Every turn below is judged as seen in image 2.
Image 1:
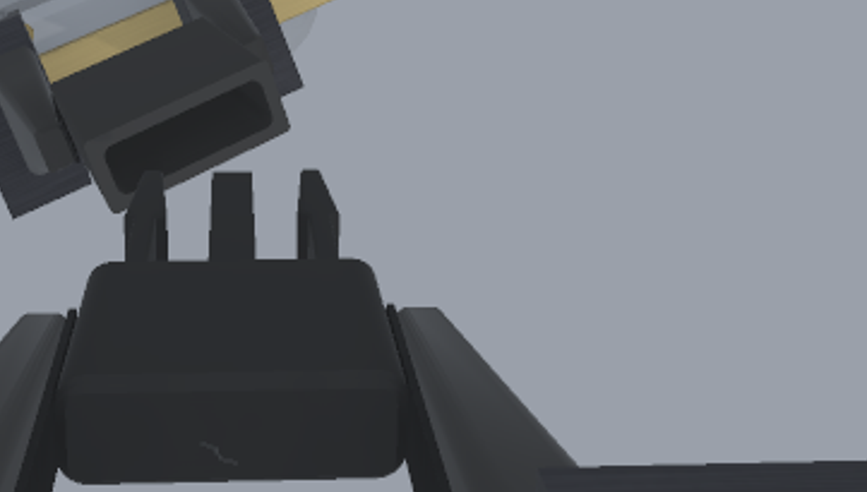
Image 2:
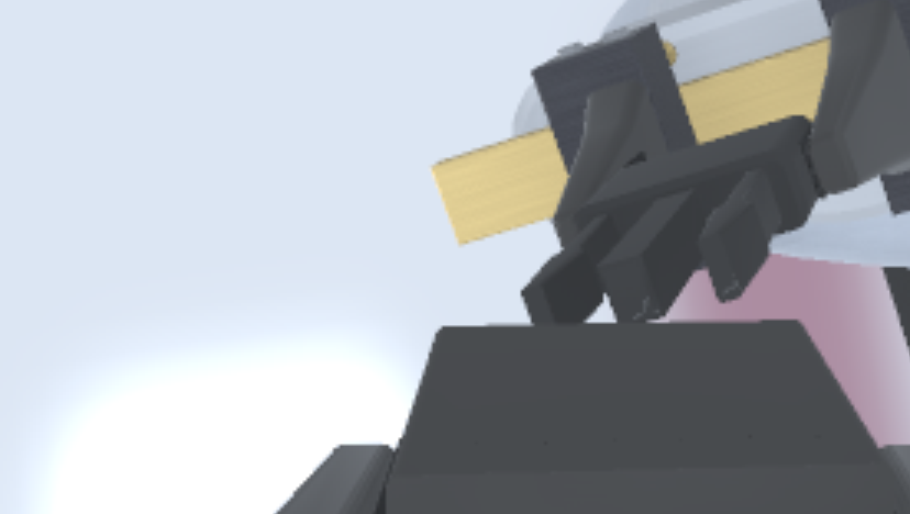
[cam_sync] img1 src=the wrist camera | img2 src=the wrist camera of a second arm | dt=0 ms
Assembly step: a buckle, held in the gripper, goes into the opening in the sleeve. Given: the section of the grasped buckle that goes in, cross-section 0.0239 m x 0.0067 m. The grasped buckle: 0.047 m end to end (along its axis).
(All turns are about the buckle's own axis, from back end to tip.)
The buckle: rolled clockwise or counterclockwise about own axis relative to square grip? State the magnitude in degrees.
0°
